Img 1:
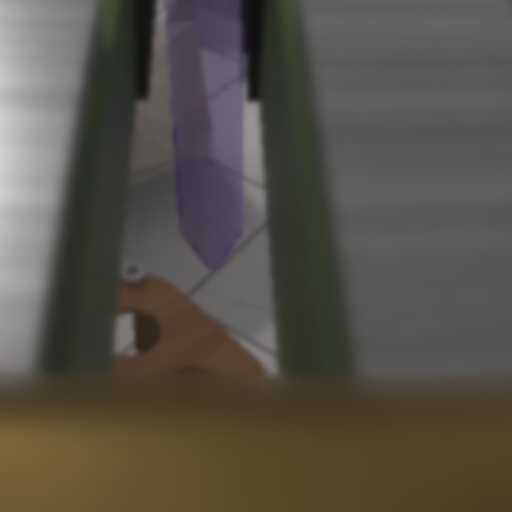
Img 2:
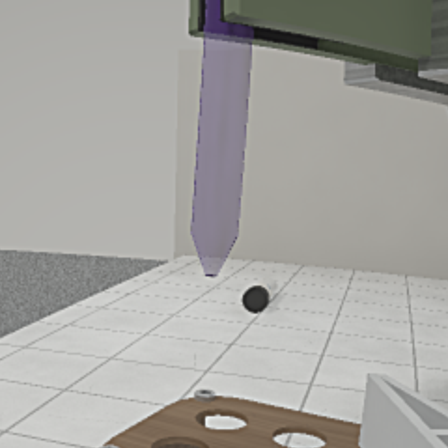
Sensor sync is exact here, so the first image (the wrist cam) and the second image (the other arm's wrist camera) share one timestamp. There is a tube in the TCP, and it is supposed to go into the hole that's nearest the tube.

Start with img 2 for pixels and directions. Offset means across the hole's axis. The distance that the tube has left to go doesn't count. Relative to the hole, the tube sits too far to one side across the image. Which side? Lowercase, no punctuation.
left

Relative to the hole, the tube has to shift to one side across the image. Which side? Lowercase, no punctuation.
right

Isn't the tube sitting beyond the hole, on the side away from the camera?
Yes

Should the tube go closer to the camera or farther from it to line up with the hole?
Closer

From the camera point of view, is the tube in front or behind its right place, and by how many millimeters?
Behind, 2.4 mm

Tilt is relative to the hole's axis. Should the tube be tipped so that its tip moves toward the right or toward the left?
Its tip should move toward the right.
